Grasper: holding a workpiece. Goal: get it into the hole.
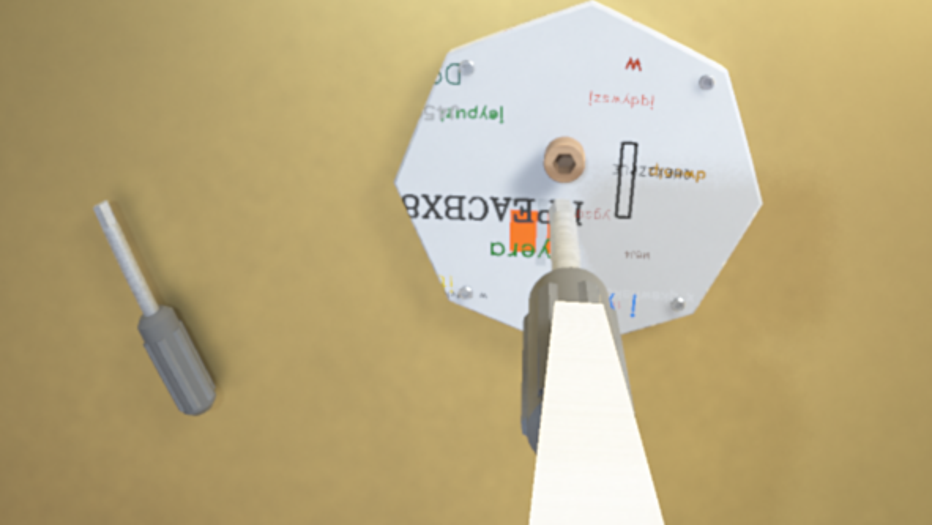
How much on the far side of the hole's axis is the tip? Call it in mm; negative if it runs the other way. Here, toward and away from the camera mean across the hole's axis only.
1.8
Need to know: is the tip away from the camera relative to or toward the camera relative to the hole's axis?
away
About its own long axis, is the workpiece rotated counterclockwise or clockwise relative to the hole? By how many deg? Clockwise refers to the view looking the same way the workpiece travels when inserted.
0 degrees
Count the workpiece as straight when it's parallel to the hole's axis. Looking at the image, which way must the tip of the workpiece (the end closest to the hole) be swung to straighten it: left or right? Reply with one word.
right
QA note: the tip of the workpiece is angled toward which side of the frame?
Left
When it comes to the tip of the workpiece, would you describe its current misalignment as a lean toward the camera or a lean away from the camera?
Toward
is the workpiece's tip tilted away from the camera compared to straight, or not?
no
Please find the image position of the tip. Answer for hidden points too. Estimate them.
(561, 208)
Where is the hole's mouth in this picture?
(564, 163)
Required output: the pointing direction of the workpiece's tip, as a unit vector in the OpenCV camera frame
[-0.03, -0.55, 0.83]
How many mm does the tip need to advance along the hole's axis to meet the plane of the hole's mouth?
37.1 mm
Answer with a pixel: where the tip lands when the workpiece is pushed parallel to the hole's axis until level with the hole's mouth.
(562, 169)
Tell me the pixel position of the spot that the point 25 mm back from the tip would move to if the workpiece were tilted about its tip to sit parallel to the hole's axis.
(560, 243)
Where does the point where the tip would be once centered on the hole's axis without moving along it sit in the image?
(563, 202)
